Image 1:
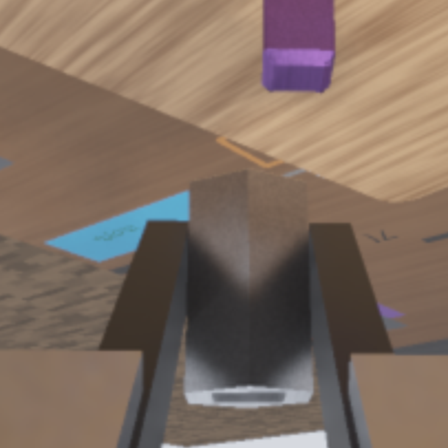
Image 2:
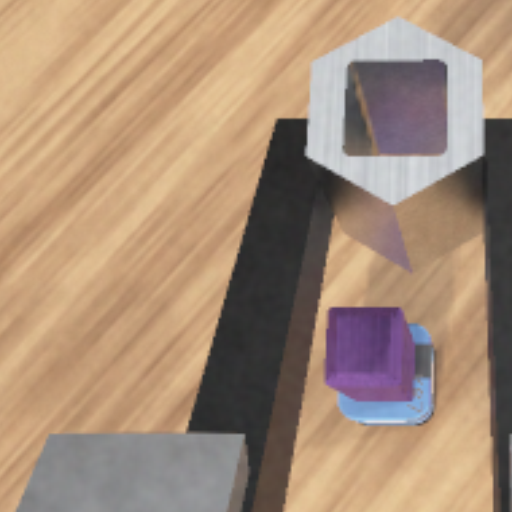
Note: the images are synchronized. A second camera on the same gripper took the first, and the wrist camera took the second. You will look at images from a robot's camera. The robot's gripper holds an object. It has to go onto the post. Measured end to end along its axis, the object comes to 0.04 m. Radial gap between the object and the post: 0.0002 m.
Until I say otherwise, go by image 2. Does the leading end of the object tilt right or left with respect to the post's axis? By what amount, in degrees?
Right, 1°
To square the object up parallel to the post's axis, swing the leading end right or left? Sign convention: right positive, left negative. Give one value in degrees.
-1
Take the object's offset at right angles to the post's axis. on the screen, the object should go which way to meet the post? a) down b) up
a
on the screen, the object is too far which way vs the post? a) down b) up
b
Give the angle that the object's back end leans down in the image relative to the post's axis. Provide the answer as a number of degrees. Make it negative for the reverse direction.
-3
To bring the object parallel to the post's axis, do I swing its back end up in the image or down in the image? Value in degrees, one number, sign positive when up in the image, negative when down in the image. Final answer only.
-3
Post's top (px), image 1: [297, 78]
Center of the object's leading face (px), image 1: [248, 193]
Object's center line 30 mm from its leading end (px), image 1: [248, 344]
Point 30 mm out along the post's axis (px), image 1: [298, 234]
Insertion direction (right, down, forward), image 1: [0.00, -0.91, 0.41]
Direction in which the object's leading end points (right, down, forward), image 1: [-0.02, -0.93, 0.36]
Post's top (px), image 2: [363, 344]
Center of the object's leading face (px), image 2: [414, 193]
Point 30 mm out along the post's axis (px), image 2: [345, 323]
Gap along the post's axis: 12.6 mm
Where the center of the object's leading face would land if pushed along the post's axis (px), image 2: [416, 210]
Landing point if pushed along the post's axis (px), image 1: [249, 136]
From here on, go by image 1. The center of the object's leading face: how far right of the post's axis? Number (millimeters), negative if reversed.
-9.1
